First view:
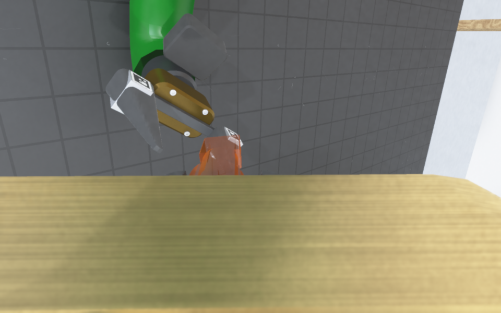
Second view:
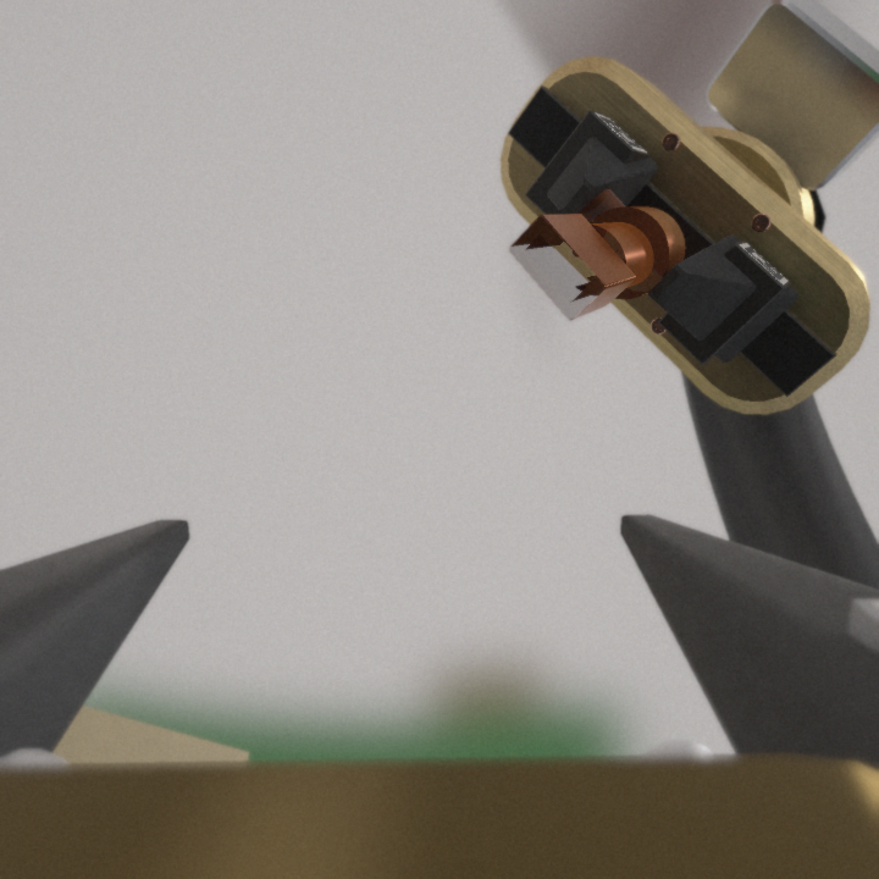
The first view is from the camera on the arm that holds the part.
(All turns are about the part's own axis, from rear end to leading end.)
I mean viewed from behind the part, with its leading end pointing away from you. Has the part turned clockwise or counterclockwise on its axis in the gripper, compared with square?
Counterclockwise
